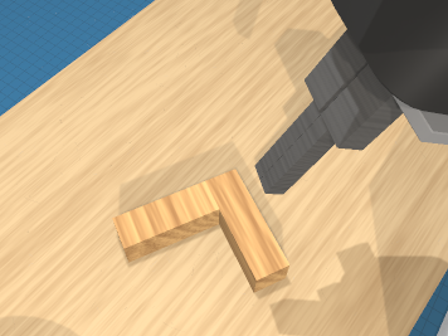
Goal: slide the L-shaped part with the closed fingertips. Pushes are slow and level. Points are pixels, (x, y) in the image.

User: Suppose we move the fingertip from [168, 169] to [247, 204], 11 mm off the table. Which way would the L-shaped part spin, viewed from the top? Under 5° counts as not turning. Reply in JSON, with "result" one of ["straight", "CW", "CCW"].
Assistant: {"result": "CW"}
